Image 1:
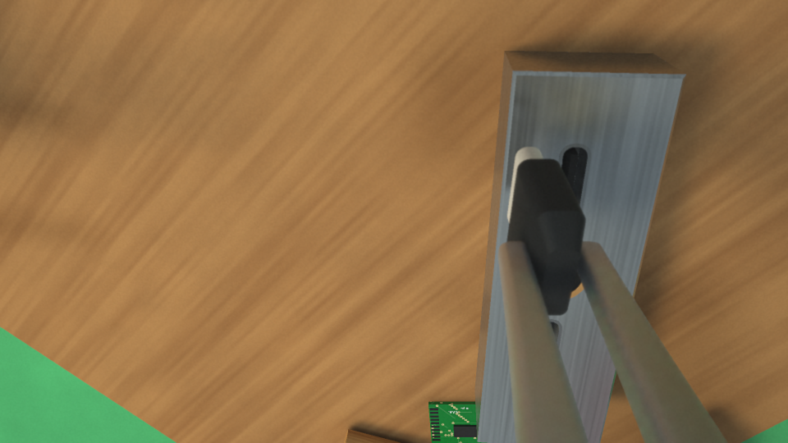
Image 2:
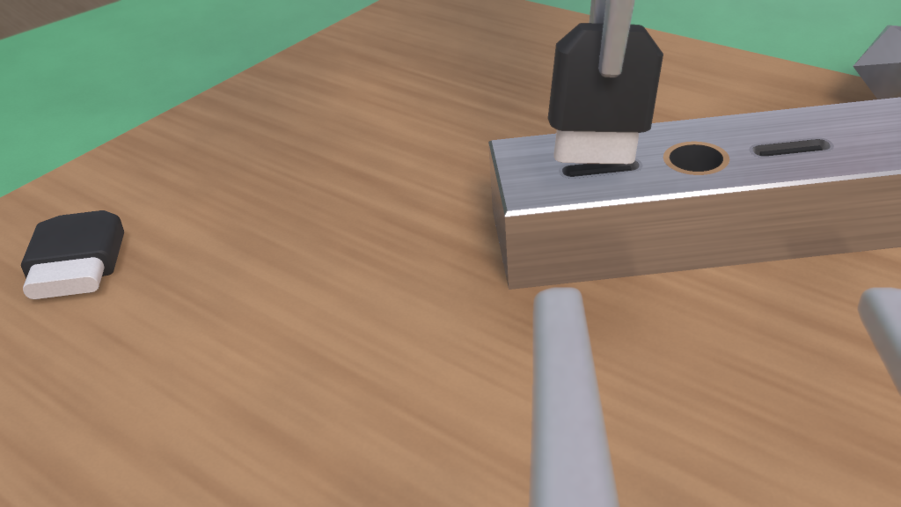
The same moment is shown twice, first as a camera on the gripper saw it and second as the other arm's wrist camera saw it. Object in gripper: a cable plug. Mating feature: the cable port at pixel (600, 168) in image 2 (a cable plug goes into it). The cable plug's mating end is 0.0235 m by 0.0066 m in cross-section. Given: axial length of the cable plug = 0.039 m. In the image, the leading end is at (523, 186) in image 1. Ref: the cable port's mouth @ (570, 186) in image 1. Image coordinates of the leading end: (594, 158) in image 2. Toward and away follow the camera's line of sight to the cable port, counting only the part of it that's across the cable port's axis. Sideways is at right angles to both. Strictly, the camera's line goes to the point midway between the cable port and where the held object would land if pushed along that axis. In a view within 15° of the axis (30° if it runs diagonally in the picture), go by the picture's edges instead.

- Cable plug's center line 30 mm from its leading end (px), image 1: (548, 257)
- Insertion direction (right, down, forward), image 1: [0.09, -0.46, 0.89]
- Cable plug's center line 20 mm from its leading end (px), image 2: (603, 93)
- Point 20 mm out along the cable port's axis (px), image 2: (601, 110)
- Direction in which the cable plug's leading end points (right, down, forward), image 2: [-0.05, 0.86, 0.51]
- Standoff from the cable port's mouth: 13 mm
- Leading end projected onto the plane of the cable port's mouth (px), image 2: (593, 196)
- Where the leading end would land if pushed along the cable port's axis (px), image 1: (518, 167)

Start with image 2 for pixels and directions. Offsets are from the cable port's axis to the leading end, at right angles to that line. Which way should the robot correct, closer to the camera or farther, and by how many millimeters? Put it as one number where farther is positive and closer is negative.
+16 mm

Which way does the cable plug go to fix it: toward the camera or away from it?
Away from the camera, 16 mm.

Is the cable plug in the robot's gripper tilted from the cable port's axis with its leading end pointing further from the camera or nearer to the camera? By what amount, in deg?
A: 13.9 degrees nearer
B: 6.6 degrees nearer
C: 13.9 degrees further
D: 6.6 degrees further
B

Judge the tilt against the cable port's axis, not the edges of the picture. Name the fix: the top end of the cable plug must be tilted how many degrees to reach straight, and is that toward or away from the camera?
6.6 degrees toward the camera

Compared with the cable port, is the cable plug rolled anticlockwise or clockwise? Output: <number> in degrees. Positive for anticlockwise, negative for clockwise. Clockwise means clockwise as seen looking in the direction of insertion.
-0.3

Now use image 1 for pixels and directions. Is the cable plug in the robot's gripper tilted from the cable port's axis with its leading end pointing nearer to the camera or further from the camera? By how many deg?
Nearer, 9.2 degrees

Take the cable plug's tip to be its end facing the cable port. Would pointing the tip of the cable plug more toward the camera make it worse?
Yes

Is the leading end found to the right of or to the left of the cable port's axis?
Left
